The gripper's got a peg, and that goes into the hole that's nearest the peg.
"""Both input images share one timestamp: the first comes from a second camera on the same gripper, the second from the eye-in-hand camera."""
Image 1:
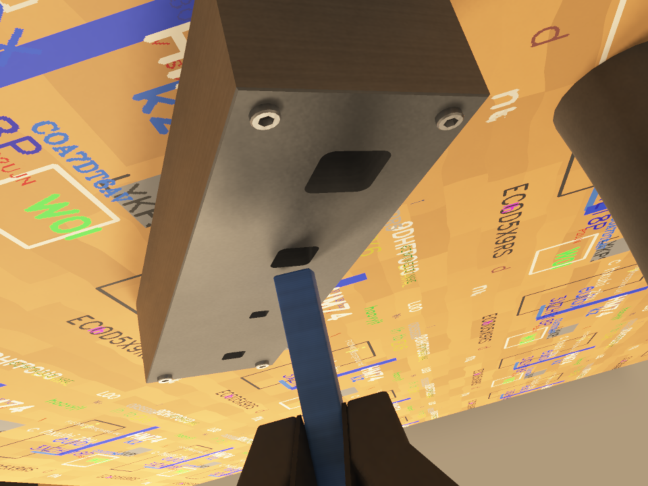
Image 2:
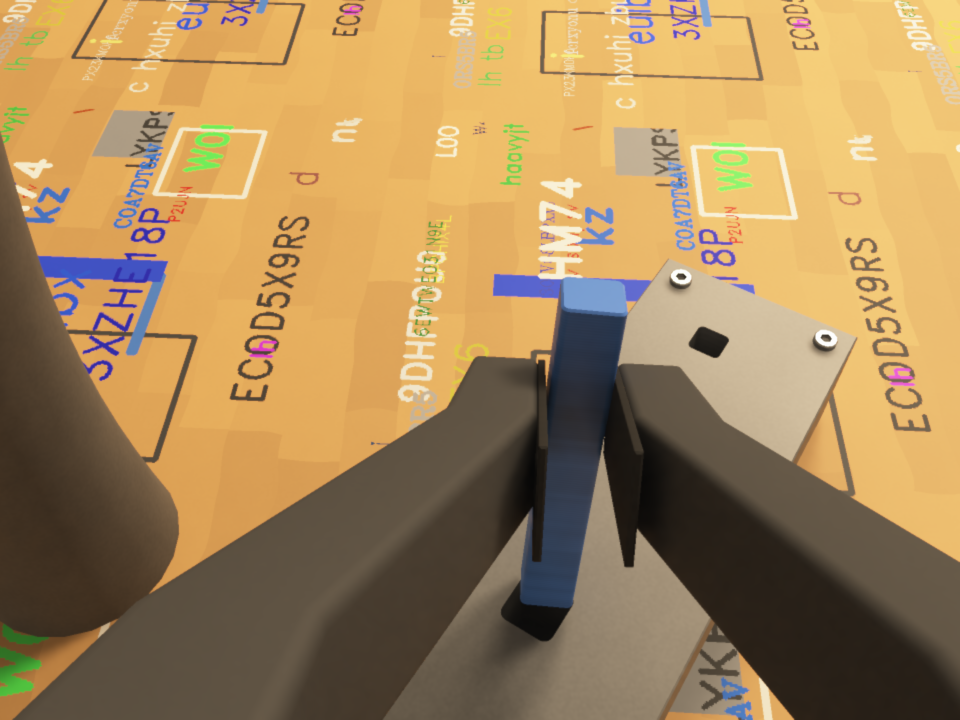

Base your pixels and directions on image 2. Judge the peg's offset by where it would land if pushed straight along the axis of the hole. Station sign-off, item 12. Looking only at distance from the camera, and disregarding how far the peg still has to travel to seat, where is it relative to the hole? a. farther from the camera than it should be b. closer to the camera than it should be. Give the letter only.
a

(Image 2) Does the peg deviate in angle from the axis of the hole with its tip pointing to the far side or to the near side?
Near side

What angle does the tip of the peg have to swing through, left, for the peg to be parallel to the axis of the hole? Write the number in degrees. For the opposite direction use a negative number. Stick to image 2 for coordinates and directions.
-2

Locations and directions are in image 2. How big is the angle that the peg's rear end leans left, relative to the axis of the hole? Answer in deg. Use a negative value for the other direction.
-2

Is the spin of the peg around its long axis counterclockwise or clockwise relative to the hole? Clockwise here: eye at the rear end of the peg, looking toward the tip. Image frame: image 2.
Counterclockwise
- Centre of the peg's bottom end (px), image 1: (293, 273)
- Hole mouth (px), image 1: (294, 257)
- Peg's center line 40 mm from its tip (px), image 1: (331, 446)
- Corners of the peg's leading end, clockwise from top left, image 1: (272, 276), (309, 267), (314, 271), (279, 279)
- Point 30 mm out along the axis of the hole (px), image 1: (324, 382)
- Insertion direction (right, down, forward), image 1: [-0.23, -0.88, 0.41]
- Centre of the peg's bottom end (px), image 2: (546, 586)
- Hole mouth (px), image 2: (537, 606)
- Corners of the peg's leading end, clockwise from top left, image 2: (521, 564), (571, 569), (572, 609), (519, 604)
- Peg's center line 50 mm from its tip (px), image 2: (585, 349)
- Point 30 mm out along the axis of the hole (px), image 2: (546, 517)
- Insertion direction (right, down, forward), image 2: [0.00, 0.64, 0.77]
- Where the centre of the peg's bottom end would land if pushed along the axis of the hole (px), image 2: (545, 594)
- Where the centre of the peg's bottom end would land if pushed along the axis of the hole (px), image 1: (291, 262)
